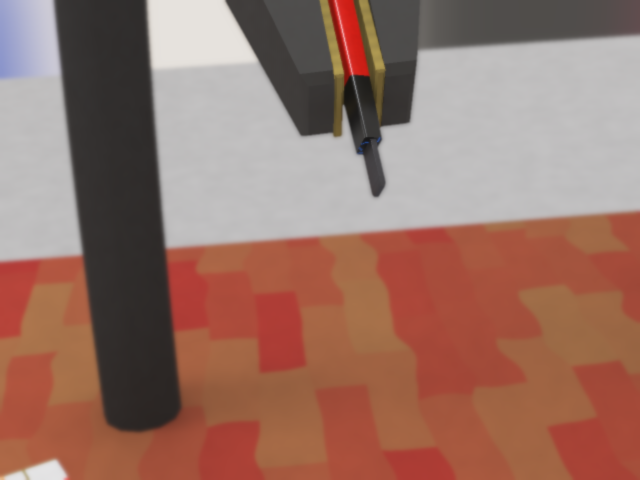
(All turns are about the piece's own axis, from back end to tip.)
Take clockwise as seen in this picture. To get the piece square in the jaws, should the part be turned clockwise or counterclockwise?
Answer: counterclockwise

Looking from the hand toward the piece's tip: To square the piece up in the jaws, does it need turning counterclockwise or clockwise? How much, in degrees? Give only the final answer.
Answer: 18° clockwise

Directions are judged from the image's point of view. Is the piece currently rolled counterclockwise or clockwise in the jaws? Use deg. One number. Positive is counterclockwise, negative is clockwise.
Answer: -18

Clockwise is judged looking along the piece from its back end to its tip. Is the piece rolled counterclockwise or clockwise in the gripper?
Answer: counterclockwise
